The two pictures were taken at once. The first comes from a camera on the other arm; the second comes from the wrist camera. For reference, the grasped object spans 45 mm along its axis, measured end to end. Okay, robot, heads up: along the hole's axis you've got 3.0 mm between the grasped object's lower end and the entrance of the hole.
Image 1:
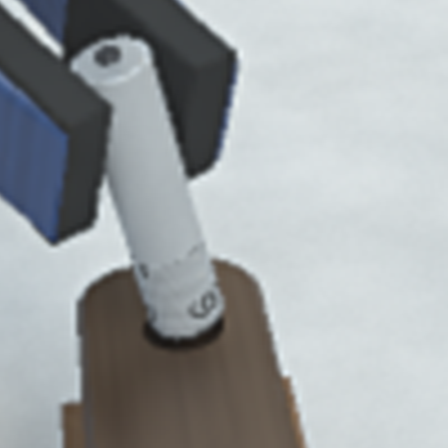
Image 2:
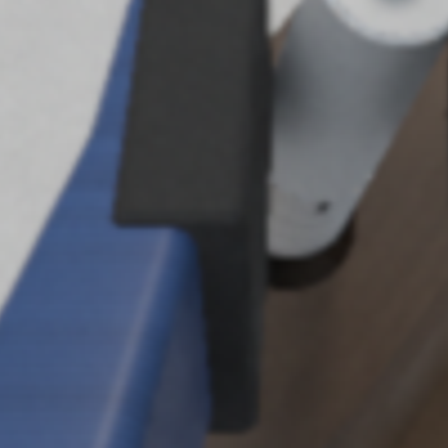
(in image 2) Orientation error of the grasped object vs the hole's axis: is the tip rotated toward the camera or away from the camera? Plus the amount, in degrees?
away, 2 degrees
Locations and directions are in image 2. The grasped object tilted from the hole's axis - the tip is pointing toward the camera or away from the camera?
away
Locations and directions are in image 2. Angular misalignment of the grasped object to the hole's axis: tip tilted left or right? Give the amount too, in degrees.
left, 11 degrees
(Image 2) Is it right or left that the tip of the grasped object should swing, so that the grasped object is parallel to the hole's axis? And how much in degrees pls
right, 11 degrees
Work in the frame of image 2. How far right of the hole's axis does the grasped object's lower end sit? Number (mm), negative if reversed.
+0.2
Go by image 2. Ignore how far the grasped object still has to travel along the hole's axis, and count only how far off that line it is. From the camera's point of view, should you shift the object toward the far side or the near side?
The near side
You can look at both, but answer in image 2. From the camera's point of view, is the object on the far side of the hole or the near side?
The far side
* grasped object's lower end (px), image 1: [187, 314]
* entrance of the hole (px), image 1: [183, 328]
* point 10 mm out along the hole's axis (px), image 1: [177, 268]
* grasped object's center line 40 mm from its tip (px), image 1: [116, 84]
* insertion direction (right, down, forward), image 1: [0.08, 0.87, 0.49]
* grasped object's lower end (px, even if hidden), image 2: [288, 196]
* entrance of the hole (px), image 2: [289, 223]
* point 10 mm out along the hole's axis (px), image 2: [285, 182]
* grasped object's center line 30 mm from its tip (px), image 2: [355, 55]
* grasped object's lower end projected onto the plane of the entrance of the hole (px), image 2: [289, 208]
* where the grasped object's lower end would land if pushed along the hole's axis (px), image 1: [189, 331]
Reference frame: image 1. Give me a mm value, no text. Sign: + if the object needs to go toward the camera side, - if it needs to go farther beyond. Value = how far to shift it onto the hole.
-1.1
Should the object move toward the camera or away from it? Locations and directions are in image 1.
away
